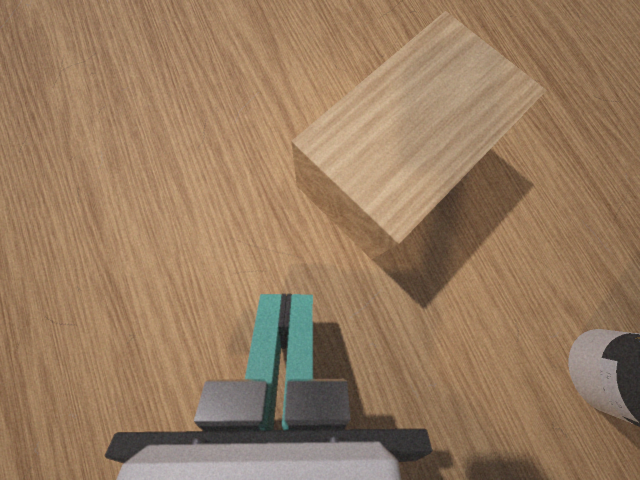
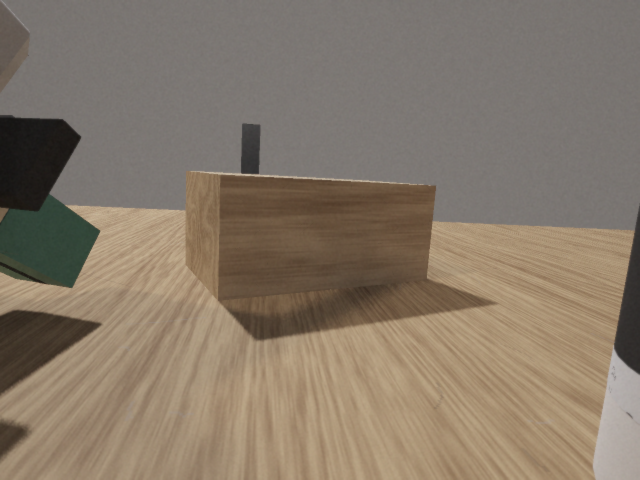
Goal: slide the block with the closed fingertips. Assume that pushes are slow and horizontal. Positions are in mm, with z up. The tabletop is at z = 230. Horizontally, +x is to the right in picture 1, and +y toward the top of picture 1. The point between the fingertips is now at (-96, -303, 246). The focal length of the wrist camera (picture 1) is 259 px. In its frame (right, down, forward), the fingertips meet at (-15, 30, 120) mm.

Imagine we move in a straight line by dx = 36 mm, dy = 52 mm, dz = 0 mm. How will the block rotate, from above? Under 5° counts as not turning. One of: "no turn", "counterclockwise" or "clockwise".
no turn
